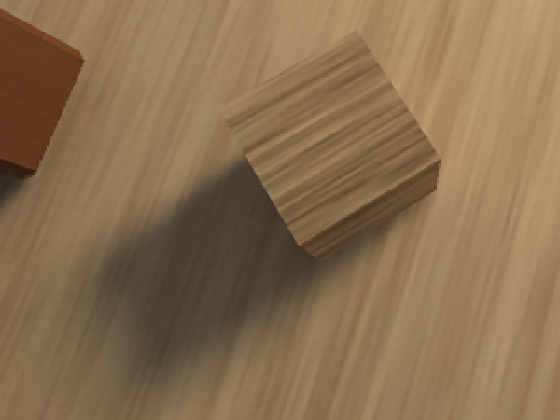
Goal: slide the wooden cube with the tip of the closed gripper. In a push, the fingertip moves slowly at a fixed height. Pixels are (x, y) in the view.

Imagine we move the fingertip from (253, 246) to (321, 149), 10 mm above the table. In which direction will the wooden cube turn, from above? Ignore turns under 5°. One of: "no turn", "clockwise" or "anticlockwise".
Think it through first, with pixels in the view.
In the view, it goes mostly up.
The center of mass is at (337, 153). Projected to the push's height, it's at (342, 163).
The push's line passes left of the center of mass.
Pushing up, left of the center of mass, turns it clockwise.
Answer: clockwise
